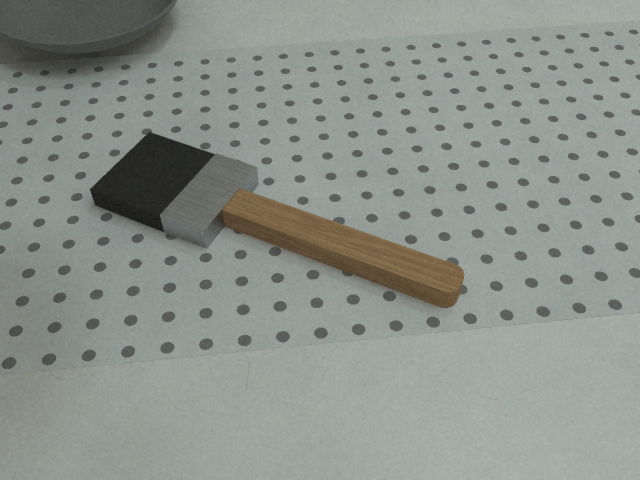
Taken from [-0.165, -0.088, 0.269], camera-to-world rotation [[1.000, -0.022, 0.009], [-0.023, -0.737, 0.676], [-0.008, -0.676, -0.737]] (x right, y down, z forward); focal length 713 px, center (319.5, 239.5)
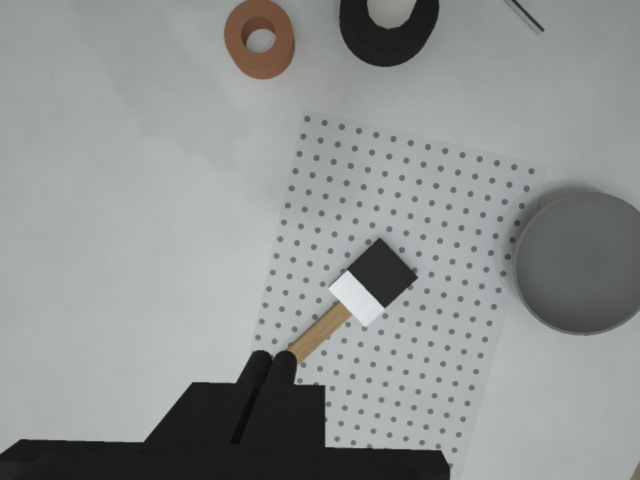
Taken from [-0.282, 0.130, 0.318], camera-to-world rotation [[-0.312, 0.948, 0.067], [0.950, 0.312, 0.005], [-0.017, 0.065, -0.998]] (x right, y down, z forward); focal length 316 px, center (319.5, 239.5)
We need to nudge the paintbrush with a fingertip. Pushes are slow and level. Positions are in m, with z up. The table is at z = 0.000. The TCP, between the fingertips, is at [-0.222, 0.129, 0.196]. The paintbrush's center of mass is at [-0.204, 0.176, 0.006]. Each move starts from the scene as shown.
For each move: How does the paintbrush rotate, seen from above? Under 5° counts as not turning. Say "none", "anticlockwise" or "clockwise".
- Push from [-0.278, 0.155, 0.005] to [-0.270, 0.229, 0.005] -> clockwise
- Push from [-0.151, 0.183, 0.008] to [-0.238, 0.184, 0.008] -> anticlockwise
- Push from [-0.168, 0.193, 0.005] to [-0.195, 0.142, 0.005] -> clockwise
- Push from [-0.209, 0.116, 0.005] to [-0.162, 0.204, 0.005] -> anticlockwise
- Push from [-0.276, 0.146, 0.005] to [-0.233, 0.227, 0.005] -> clockwise
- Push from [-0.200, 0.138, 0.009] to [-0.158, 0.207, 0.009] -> anticlockwise
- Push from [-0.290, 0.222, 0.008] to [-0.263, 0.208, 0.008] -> none
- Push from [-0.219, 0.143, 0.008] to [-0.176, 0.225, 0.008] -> anticlockwise
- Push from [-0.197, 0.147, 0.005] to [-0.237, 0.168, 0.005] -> clockwise
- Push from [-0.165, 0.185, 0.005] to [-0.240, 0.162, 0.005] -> clockwise
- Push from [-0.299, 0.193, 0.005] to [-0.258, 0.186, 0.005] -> none
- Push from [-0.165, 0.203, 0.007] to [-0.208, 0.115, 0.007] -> clockwise
